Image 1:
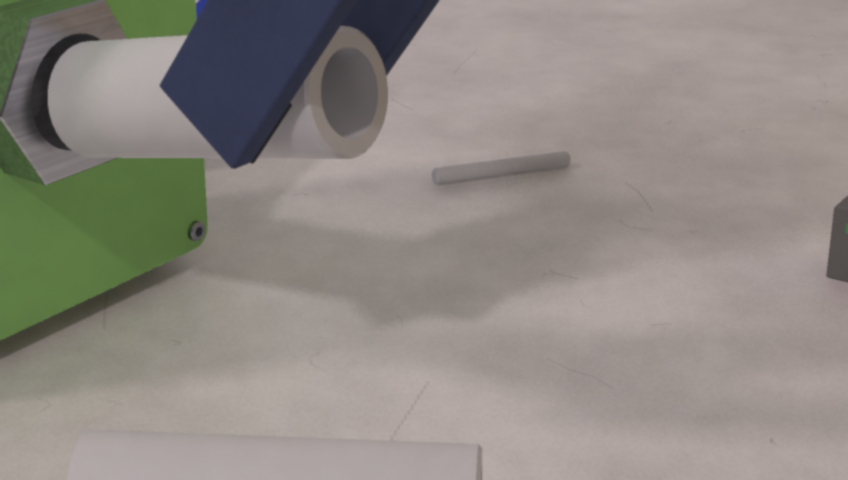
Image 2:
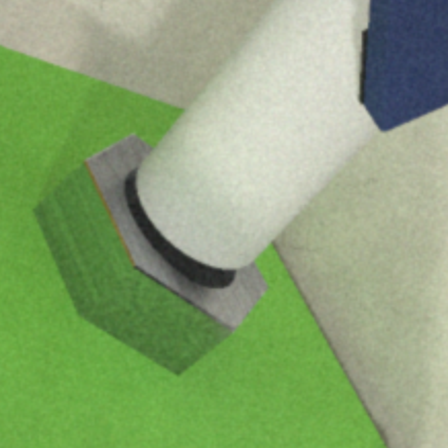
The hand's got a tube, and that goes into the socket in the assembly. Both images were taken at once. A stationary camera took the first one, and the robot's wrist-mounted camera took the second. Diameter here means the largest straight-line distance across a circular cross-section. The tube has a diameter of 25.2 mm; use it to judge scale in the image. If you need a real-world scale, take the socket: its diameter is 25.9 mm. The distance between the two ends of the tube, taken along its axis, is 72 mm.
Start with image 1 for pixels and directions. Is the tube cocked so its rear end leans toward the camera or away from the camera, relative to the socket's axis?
Toward
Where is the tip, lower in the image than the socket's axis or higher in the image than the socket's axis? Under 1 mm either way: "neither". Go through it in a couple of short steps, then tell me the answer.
Tip at (93, 99), socket at (76, 92)
Gap along the axis ≈ 4.1 mm
Pushed straight in, it lands at (80, 96)
Its miss has a component of 3.1 px down in the image
Scale that way ≈ 4.58 px/mm
Offset = 3.1 / 4.58 = 0.7 mm
Answer: neither
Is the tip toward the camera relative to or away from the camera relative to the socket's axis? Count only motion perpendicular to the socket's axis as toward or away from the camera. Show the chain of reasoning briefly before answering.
Image 1: tip at (93, 99), socket at (76, 92)
Image 2: tip at (199, 209), socket at (181, 226)
Let g be the gap along the axis, d the offset away from image 1's camera, and s the offset downward in image 1
s ≈ 0.7 mm
In image 1 it looks 3.8 mm out along the axis: 0.7 g + 0.71 d = 3.8
In image 2 it looks -0.2 mm across the axis (down is positive): -0.57 d + 0.82 s = -0.2
Solving: g = 4.1 mm, d = 1.4 mm
Answer: Away
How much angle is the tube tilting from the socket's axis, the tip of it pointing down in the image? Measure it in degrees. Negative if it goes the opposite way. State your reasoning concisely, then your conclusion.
Tip at (93, 99)
50 mm back along its center line: (264, 95)
If it were straight, that would be at (269, 143)
The difference has a component of 46.0 px up in the image
At about 5.02 px/mm, that's 46.0 / 5.02 = 9.2 mm
Its rear end leans asin(9.2 / 50) = 11° that way, so its tip points down in the image
Answer: 11
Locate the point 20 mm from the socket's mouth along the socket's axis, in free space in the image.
(143, 108)
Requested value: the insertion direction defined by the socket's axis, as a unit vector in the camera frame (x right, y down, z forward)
[-0.82, -0.23, 0.53]
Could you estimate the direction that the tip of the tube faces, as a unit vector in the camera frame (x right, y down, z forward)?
[-0.81, -0.04, 0.59]
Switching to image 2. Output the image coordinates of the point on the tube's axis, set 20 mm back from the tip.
(267, 132)
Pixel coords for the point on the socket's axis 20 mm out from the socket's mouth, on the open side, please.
(264, 154)
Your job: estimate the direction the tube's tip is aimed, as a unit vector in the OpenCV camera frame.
[-0.59, 0.65, 0.48]
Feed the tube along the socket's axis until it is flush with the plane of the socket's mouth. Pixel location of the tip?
(183, 223)
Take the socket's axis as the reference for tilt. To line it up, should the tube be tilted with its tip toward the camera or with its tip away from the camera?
Tilt it 10° with its tip toward the camera.
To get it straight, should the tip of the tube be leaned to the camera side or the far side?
Lean it 10° to the camera side.
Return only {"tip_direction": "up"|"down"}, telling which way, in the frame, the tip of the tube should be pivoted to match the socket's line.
{"tip_direction": "up"}
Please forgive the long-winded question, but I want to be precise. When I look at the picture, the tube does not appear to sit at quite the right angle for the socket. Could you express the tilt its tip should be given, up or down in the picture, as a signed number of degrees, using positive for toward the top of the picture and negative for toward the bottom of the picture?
+6°
